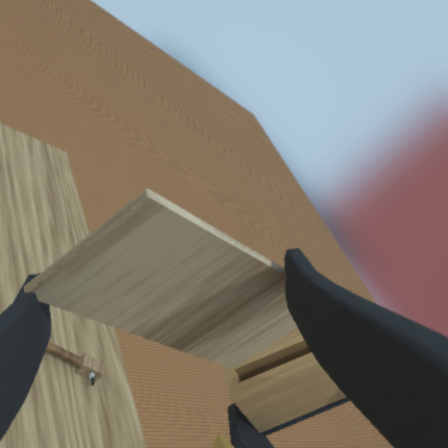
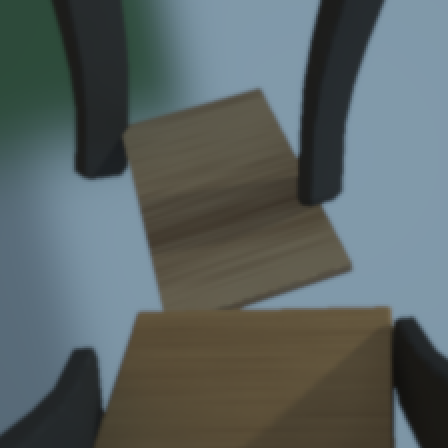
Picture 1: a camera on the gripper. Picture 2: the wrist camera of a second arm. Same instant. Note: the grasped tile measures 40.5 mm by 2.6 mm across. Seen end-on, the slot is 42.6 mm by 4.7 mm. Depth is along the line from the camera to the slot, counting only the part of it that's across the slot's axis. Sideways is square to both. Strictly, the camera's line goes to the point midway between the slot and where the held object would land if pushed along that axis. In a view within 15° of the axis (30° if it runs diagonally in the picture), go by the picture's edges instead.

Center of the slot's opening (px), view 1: [297, 350]
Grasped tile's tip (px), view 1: [281, 334]
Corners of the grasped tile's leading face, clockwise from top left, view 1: [230, 361], [333, 296], [336, 304], [232, 369]
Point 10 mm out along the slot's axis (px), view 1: [290, 336]
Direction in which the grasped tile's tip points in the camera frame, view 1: [0.62, 0.47, 0.63]
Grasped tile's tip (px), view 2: [262, 297]
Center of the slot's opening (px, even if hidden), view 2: [266, 330]
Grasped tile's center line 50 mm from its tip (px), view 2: [212, 164]
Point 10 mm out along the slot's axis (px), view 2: [271, 293]
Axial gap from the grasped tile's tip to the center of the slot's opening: 10 mm
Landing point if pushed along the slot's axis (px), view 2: [256, 335]
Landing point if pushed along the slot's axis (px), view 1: [289, 348]
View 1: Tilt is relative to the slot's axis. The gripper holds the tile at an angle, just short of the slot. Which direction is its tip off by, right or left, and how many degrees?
Right, 22 degrees
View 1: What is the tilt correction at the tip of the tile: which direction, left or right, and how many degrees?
Left, 22°
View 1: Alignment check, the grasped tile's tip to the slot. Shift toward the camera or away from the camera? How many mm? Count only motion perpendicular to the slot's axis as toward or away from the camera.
Toward, 2 mm
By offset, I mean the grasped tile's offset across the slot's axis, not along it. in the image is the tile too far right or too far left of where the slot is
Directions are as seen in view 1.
too far left
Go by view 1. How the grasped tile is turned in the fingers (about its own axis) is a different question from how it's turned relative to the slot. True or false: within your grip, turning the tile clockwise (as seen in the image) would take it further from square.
False
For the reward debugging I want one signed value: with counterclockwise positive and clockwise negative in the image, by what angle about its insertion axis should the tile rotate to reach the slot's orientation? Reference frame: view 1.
2°
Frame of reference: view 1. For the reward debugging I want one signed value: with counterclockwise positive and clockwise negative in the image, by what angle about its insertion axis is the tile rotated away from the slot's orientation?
-2°
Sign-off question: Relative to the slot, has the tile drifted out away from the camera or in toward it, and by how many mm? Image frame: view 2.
Out away from the camera, 2 mm
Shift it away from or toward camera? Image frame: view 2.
Toward
